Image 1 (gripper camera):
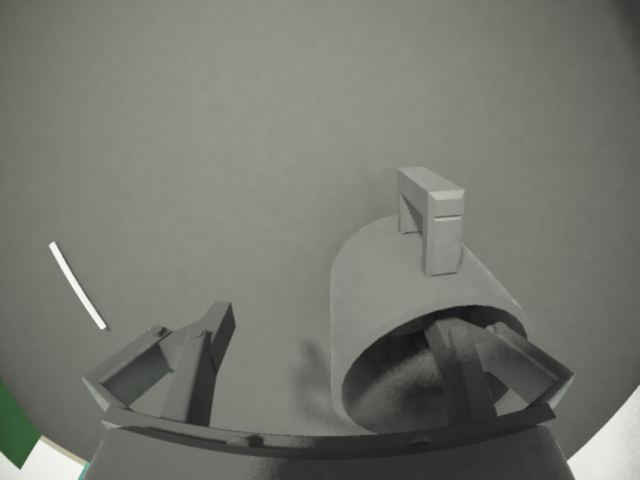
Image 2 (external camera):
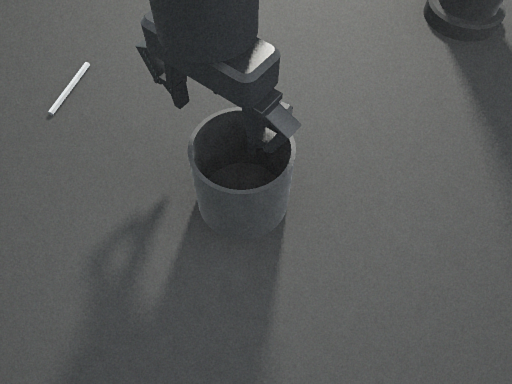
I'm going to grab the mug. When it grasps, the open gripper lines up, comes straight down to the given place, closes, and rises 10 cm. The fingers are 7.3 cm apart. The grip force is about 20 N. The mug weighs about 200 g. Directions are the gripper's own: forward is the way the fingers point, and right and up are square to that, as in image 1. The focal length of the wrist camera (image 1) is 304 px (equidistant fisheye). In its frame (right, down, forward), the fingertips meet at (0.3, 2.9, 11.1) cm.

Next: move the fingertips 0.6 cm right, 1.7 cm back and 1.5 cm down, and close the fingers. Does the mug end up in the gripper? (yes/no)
yes

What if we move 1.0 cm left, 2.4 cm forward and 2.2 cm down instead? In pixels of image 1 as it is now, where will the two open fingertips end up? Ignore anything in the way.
(233, 320) and (383, 321)

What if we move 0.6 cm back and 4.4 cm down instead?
(248, 397) and (408, 396)
